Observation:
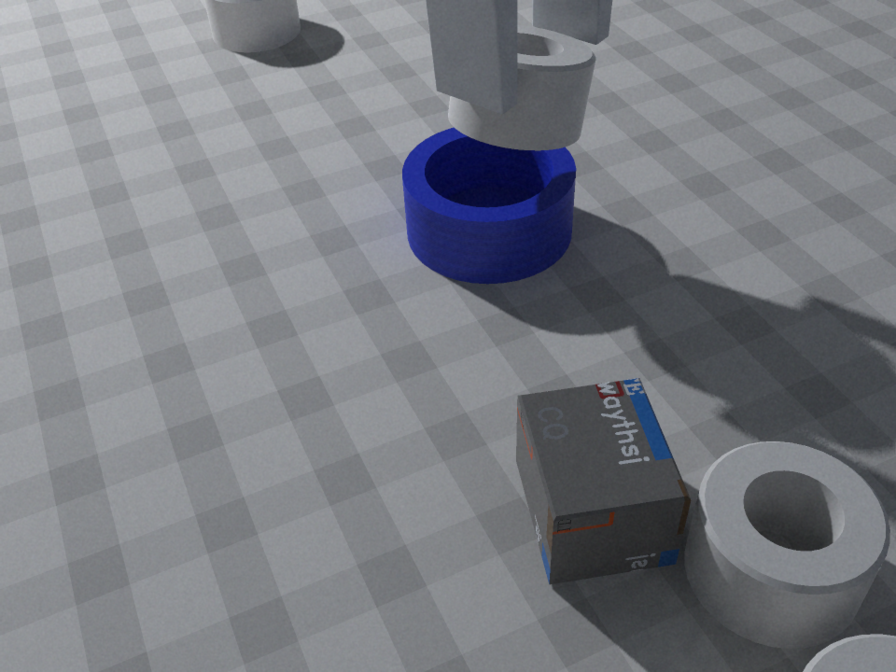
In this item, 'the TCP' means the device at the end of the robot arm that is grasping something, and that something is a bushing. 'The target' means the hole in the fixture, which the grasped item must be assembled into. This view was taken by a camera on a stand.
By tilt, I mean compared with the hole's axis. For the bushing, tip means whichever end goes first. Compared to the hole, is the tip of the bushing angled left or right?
Left.
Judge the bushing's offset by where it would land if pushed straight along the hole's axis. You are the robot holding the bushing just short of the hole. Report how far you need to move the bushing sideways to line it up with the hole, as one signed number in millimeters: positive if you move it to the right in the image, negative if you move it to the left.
-6.8 mm
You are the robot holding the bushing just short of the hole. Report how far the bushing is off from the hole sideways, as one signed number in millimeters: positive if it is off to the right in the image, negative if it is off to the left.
+6.8 mm
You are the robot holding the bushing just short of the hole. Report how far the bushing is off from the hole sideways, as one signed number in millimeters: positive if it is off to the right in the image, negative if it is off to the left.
+6.8 mm
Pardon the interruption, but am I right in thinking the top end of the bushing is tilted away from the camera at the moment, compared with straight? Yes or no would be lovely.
Yes
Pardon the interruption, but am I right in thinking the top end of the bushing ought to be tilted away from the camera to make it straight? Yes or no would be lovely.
No
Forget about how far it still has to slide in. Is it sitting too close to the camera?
Yes
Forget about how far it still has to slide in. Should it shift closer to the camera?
No
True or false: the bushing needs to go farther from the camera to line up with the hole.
True
